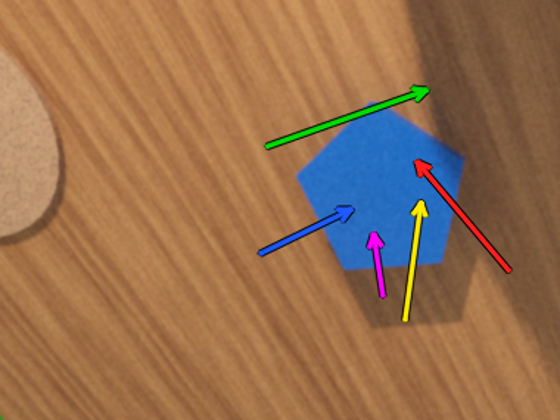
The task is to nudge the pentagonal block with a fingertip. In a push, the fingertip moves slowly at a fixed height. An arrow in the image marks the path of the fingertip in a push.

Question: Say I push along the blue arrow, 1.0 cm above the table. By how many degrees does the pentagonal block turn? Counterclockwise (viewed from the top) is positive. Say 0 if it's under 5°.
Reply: 0
